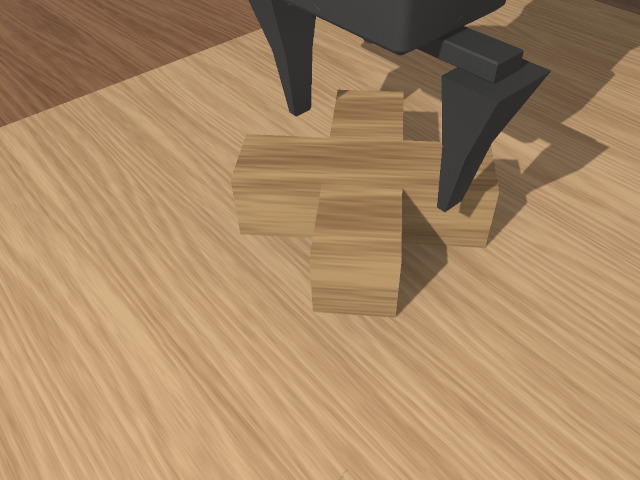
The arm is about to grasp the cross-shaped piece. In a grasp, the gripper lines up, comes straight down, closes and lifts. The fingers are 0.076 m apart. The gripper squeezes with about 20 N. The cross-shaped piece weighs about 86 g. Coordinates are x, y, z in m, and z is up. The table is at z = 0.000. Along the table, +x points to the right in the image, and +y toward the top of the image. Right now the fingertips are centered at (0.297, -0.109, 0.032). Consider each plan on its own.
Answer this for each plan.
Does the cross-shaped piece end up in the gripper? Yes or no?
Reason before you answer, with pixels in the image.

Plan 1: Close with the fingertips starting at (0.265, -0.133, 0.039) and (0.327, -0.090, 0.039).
Open fingertips: (277, 181) and (442, 107)
Their height above the table: 0.039 m
Way in: clear.
Between the pads: nothing. They close 0.010 m short of it.
Answer: No

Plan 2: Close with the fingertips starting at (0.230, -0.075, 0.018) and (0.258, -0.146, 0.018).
Open fingertips: (208, 137) and (260, 252)
Their height above the table: 0.018 m
Way in: clear.
The fingers overlap it by 0.010 m from their tips.
They meet a corner or a slope.
That's too steep for friction to hold.
Answer: No
